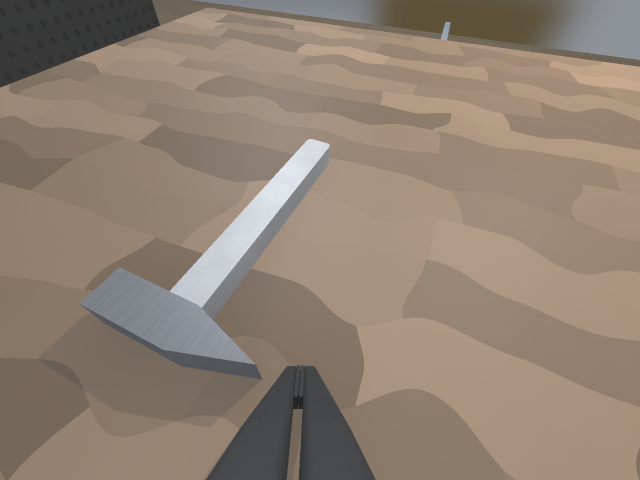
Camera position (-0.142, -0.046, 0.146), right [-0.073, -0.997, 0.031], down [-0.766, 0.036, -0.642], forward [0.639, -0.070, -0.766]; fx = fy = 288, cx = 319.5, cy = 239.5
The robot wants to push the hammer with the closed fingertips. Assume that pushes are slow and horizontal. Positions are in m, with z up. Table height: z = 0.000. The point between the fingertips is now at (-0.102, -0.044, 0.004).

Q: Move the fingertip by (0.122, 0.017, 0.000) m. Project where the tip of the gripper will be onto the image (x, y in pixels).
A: (272, 196)

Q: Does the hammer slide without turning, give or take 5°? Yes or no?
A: No

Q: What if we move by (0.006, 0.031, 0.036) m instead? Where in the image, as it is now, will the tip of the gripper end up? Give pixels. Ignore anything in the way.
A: (215, 331)

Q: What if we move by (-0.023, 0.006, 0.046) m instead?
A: (280, 407)

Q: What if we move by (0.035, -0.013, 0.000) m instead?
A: (322, 301)

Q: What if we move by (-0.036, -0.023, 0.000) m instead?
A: (363, 464)
